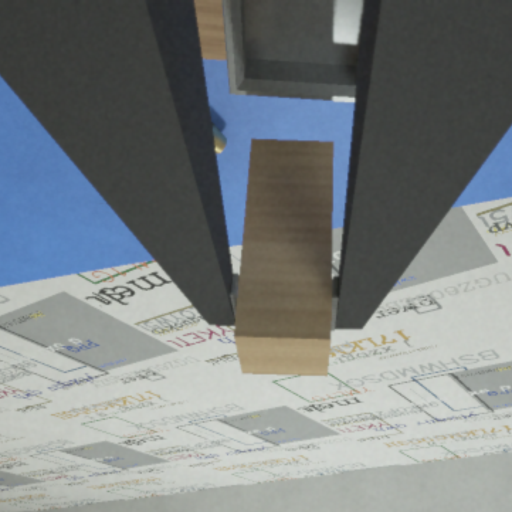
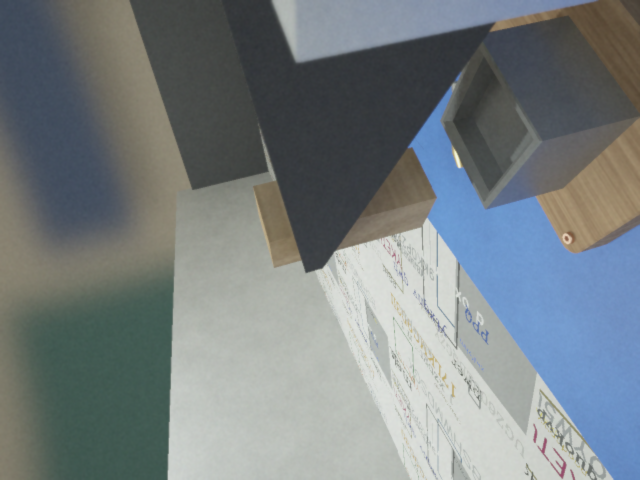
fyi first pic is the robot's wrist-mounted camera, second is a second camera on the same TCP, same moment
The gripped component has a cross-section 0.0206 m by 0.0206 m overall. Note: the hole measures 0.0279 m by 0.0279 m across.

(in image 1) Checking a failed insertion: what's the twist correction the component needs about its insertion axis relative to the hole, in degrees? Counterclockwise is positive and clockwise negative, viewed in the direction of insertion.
-2°
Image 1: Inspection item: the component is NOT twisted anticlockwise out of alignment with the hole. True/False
False
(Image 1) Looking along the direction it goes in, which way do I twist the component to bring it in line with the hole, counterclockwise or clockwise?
Twist it 2° clockwise.
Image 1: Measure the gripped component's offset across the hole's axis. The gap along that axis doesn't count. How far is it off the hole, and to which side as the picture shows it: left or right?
0.8 mm to the left
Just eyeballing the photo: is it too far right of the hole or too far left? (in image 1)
It's too far left.
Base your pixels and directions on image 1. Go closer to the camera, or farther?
Closer.
